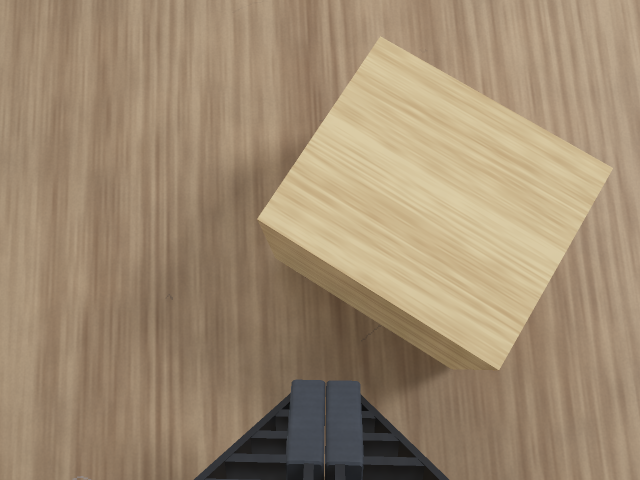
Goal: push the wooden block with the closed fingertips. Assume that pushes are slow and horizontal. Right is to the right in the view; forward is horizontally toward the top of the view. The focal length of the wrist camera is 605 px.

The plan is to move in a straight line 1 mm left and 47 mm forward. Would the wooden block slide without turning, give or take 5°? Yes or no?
No

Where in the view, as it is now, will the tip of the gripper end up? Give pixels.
(323, 209)

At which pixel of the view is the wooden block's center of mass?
(419, 219)
